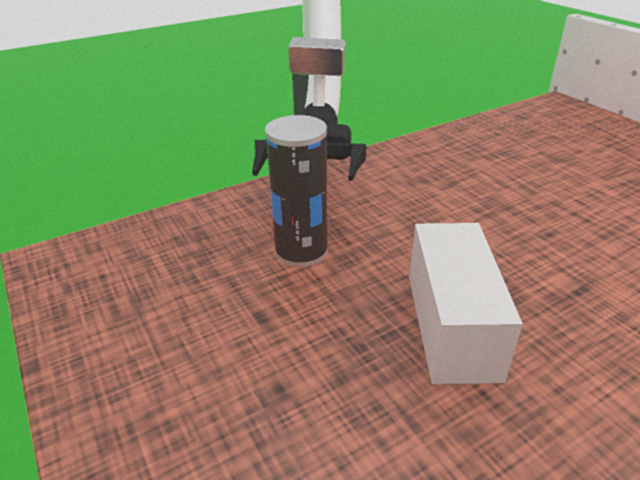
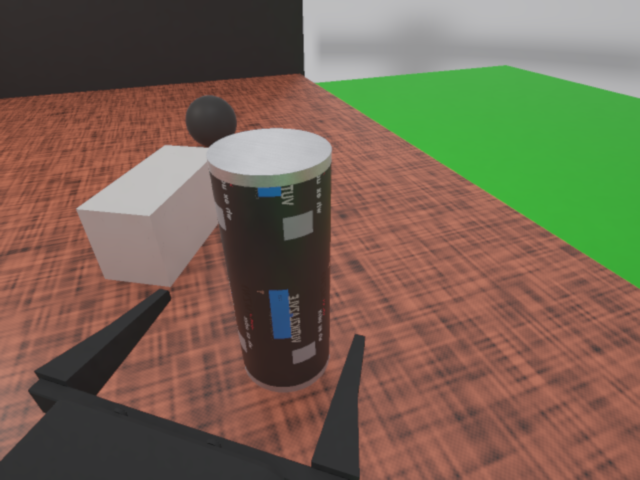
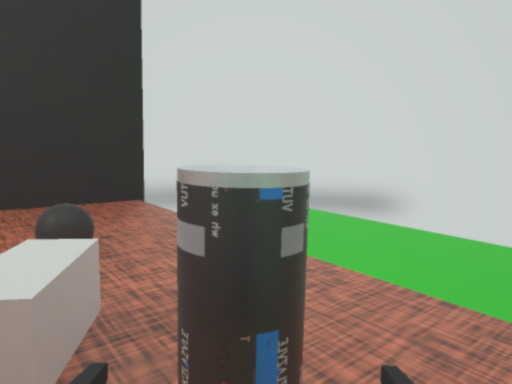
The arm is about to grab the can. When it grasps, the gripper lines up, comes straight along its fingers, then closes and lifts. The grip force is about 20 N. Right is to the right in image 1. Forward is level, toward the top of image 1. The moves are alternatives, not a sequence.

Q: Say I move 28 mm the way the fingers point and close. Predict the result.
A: It's held firmly, and lifts cleanly.

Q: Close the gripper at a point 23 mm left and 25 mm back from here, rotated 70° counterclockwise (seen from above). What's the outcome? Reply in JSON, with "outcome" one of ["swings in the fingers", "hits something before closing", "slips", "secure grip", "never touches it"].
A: {"outcome": "slips"}

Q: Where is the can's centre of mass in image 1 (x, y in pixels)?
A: (298, 193)

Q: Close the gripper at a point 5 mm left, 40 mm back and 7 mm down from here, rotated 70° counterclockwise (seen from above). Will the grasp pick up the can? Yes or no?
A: Yes

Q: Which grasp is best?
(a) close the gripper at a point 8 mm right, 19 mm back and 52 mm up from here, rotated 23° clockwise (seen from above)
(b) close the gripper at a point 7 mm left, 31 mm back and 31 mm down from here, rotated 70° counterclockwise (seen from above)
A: (b)

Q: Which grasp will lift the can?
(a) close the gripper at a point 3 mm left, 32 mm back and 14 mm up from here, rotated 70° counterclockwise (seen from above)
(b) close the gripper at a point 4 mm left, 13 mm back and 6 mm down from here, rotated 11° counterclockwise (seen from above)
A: (a)

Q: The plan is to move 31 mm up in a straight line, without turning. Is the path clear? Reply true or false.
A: true

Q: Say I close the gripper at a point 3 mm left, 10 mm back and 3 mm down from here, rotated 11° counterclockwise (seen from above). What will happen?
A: A finger catches its edge, and pushes it aside.

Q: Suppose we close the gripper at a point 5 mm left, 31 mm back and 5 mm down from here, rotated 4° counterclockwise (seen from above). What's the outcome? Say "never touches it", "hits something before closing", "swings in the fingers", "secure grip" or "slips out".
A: secure grip

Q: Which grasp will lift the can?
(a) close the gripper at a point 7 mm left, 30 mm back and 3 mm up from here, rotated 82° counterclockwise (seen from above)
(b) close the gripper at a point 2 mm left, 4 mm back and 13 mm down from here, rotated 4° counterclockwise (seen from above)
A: (a)

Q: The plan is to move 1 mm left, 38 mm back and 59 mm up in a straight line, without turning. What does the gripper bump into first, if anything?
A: Nothing
